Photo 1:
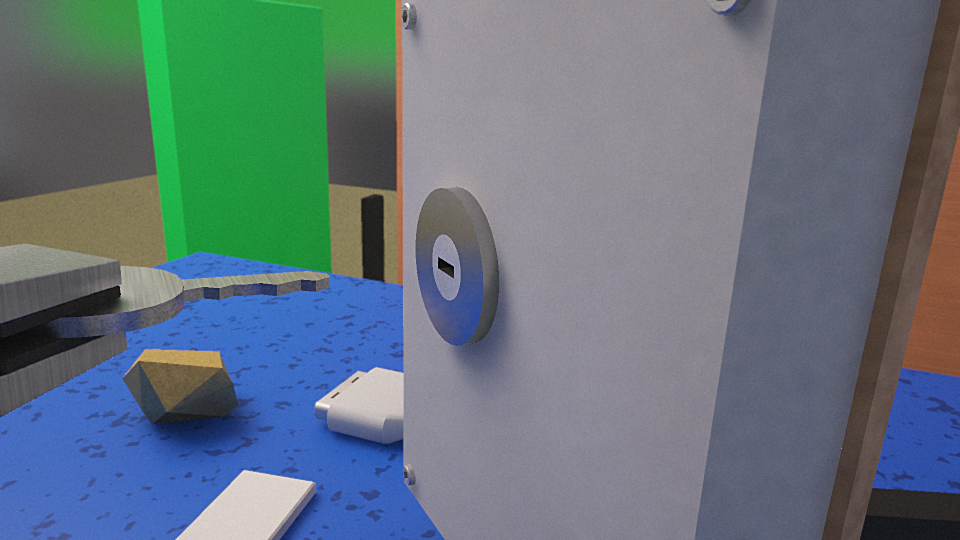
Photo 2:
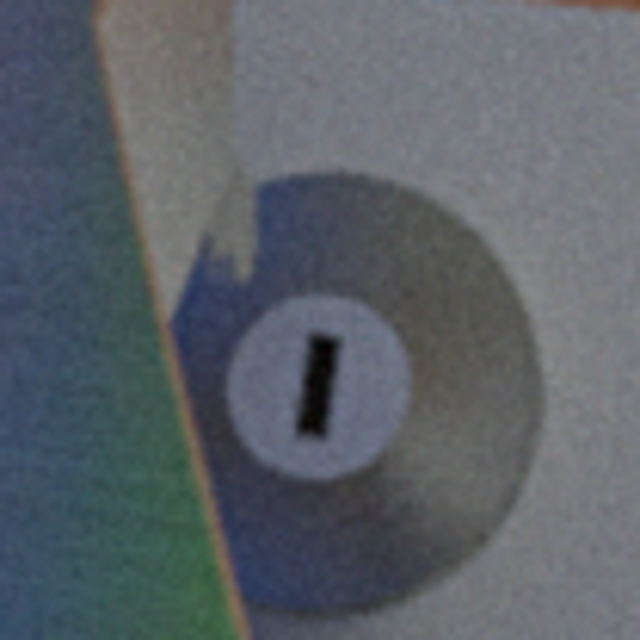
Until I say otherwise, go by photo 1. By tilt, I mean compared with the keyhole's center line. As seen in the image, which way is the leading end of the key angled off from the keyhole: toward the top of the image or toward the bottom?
bottom
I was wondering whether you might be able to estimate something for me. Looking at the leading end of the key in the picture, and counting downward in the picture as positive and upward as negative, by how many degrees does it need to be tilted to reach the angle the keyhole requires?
-3°
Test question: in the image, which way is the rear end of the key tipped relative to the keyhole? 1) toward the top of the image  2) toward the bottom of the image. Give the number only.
1
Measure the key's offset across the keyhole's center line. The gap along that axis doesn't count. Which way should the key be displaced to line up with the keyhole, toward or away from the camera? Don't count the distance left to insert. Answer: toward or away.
toward
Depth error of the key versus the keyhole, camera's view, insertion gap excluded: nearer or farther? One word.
farther
